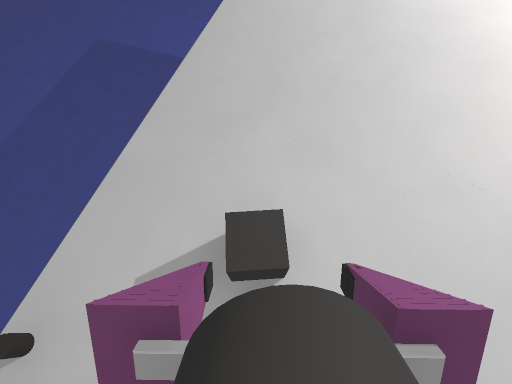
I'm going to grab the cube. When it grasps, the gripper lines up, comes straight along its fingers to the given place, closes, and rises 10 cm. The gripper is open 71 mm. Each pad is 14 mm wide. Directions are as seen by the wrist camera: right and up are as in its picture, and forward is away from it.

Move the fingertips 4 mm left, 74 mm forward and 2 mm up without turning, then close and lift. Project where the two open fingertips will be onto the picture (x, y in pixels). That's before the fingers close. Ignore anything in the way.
[222, 244] and [308, 245]

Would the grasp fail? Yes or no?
No

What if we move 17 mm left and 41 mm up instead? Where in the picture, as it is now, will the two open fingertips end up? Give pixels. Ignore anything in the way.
[182, 200] and [310, 201]

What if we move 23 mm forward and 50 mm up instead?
[218, 184] and [329, 185]

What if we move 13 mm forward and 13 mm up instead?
[216, 244] and [333, 246]
